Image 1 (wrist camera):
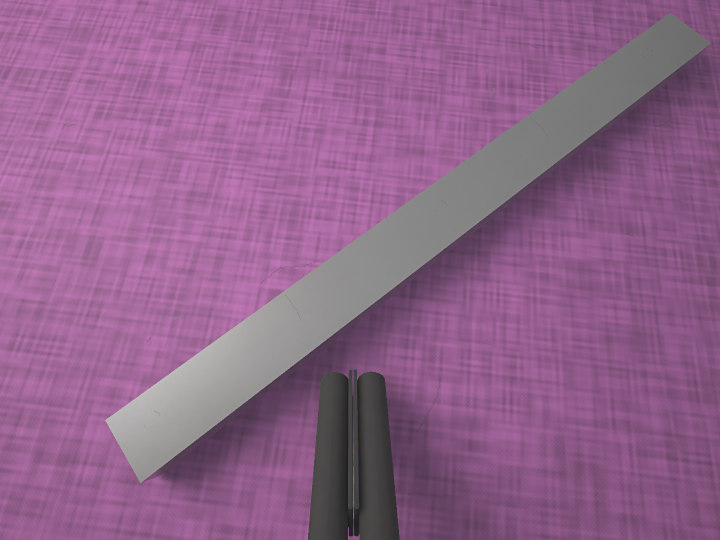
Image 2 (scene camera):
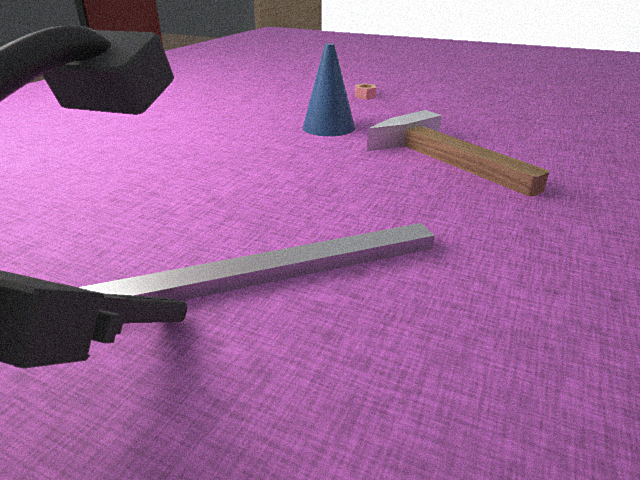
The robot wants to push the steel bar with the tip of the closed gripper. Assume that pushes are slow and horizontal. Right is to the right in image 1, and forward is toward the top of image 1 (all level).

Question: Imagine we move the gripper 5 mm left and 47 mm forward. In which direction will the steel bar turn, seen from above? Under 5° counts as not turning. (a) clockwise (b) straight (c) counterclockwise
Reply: a
